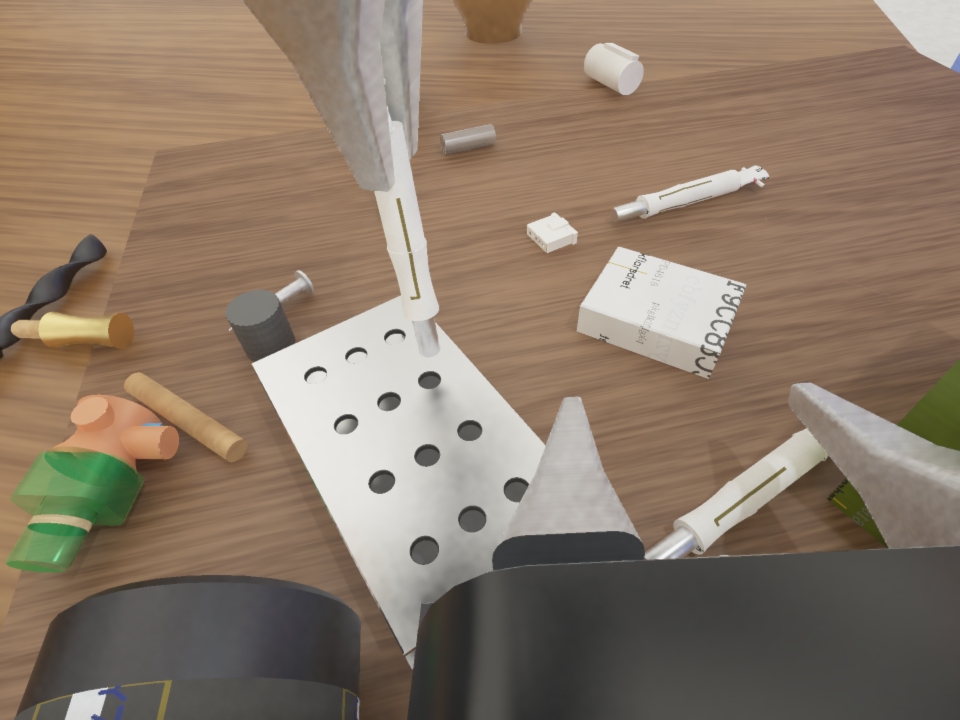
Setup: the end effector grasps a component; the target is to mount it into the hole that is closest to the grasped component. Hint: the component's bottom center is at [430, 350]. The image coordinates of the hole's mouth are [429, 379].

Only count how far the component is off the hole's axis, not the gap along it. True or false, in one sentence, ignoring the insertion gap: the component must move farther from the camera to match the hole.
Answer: False, it must not move farther from the camera.
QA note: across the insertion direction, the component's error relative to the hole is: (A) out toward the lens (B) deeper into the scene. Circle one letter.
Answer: B
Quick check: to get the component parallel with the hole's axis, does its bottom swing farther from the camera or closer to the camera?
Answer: farther
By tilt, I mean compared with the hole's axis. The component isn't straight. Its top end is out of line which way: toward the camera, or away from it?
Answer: away
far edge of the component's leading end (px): [429, 344]
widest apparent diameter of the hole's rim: 22 px
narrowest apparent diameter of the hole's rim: 17 px
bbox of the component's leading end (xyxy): [419, 344, 440, 357]
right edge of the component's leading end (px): [440, 348]
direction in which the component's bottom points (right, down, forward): [0.12, 0.77, 0.62]
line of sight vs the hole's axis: 39°
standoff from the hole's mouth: 10 mm
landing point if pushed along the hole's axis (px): [433, 372]
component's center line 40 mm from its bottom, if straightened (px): [412, 239]
